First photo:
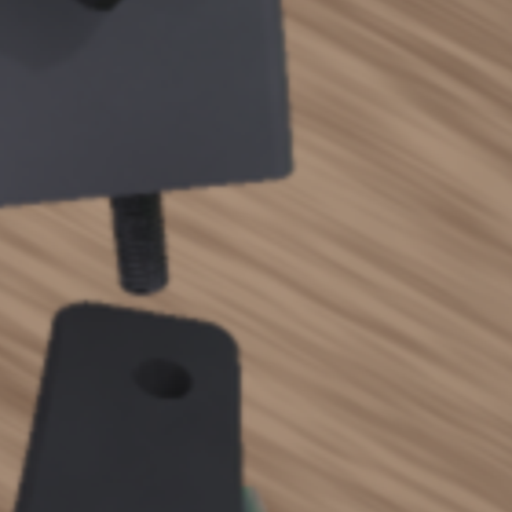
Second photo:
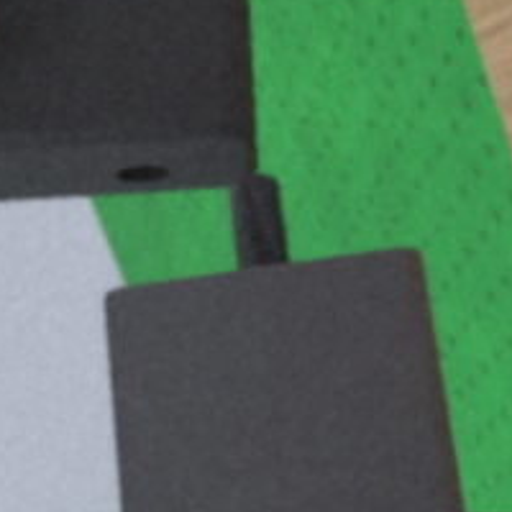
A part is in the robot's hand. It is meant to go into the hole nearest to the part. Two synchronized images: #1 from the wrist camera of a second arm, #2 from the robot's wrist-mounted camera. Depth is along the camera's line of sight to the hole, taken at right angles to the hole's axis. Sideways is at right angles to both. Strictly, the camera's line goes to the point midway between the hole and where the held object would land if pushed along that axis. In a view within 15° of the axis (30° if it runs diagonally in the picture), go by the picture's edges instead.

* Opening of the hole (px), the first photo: [162, 378]
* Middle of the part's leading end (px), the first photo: [144, 283]
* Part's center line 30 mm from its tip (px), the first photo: [114, 34]
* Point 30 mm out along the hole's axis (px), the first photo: [222, 132]
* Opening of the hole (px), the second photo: [144, 174]
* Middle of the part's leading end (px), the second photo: [253, 186]
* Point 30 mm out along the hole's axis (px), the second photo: [154, 431]
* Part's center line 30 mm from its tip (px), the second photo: [284, 428]
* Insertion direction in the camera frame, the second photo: [-0.04, -0.98, 0.20]
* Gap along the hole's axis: 3.2 mm
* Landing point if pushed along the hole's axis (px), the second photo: [252, 159]
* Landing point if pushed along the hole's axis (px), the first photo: [139, 305]
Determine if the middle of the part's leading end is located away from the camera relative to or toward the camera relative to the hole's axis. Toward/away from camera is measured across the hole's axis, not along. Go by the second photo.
Toward
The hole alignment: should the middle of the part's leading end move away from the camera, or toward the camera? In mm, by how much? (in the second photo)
Away, 3.7 mm
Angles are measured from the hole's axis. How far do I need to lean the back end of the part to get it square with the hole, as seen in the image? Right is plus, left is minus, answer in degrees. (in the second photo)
-3°
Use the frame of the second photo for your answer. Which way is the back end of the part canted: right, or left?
It's canted right.
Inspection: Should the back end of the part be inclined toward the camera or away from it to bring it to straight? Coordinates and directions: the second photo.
The back end should be inclined 16° away from the camera.
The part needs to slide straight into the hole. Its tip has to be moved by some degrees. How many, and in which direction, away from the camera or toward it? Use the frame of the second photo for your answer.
16 degrees, toward the camera.
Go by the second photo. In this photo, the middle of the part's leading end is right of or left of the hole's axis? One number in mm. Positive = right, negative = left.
12.4
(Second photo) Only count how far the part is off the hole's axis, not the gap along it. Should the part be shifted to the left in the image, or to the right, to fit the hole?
It should be shifted to the left.
